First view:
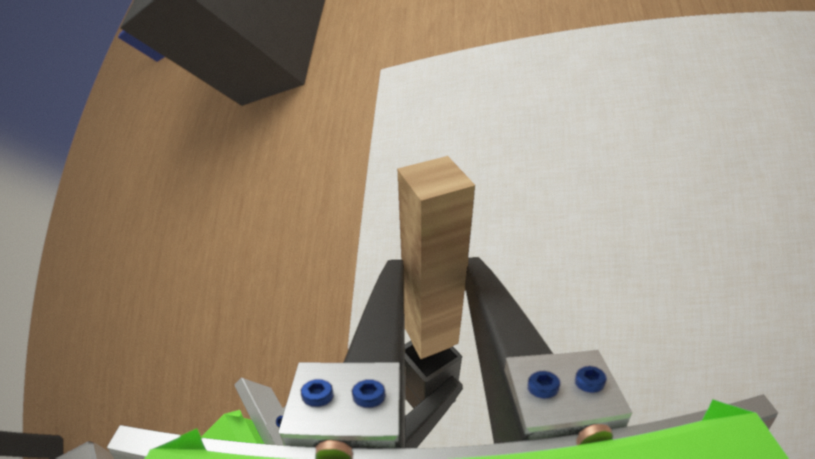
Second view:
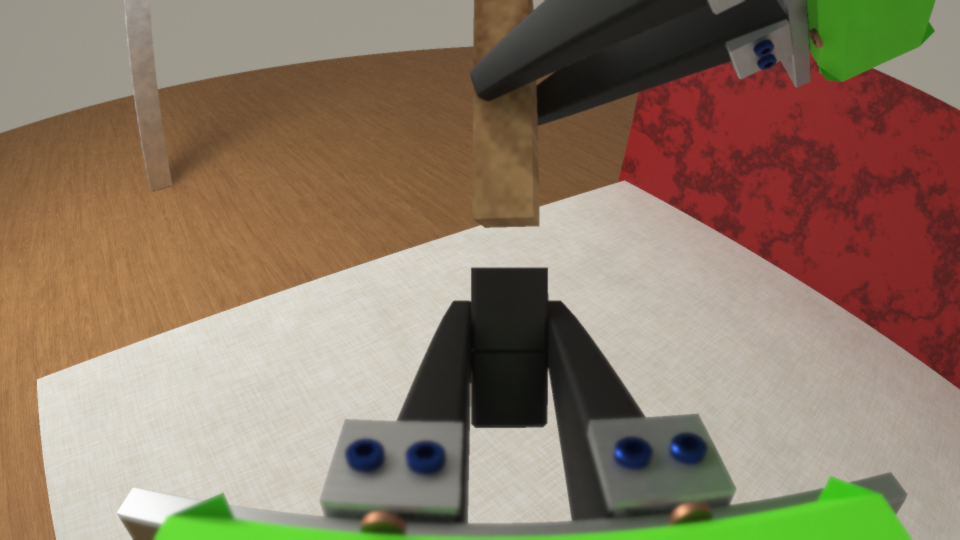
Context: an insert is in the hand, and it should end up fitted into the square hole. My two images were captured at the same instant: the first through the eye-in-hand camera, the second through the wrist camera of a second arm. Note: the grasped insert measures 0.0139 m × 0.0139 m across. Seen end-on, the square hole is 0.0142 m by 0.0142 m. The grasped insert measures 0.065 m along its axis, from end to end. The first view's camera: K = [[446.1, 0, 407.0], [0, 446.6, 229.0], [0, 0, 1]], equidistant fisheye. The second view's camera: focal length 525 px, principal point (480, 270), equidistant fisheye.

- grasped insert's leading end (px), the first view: (431, 335)
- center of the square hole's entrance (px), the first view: (430, 353)
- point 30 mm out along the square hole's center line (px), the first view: (431, 301)
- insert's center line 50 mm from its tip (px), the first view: (434, 224)
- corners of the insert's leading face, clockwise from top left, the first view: (404, 327), (440, 314), (458, 343), (420, 358)
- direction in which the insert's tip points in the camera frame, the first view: [0.02, 0.75, 0.67]
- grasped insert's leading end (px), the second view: (507, 222)
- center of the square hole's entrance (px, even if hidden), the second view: (507, 269)
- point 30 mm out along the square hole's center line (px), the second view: (507, 147)
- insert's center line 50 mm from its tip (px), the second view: (505, 36)
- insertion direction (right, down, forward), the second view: [0.00, 1.00, -0.07]
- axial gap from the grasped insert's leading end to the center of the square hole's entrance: 11.3 mm
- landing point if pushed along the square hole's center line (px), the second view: (507, 269)
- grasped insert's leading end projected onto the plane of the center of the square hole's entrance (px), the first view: (430, 353)
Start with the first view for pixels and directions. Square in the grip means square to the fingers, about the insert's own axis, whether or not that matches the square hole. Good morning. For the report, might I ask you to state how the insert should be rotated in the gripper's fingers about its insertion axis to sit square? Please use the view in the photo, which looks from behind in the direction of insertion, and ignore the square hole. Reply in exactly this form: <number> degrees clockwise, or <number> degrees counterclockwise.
22 degrees clockwise
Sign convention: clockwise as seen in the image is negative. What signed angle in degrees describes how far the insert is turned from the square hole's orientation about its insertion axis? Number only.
-12
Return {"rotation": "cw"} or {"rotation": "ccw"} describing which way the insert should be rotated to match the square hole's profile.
{"rotation": "ccw"}
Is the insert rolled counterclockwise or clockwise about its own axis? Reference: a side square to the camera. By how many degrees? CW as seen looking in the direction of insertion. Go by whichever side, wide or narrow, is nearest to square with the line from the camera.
counterclockwise, 27 degrees
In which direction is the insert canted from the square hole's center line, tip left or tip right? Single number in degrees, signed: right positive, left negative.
0
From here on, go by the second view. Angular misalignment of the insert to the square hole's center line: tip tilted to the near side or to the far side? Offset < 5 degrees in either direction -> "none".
none
